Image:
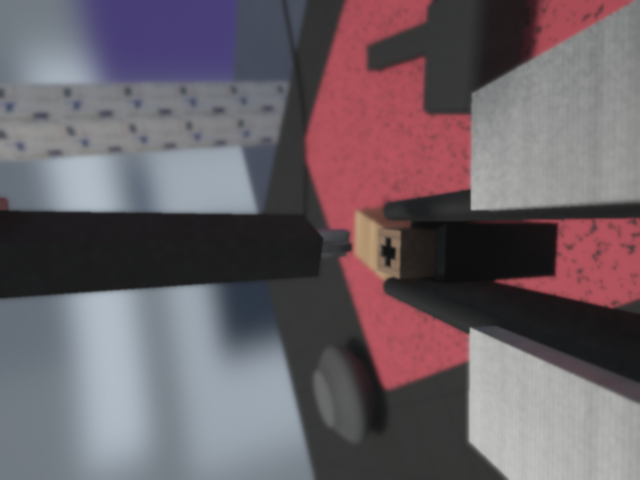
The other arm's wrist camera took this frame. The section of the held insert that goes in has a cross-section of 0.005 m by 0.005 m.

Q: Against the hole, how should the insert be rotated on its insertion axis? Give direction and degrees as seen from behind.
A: Anticlockwise 18°
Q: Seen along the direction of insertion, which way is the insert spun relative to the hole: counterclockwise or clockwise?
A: It's spun clockwise.
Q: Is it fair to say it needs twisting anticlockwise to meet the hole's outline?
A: Yes
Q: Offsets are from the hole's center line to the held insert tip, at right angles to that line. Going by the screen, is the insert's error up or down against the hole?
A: The error is up on the screen.
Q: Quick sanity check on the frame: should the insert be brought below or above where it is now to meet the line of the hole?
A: Below
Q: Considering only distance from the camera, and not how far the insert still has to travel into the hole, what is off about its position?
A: It is too close to the camera
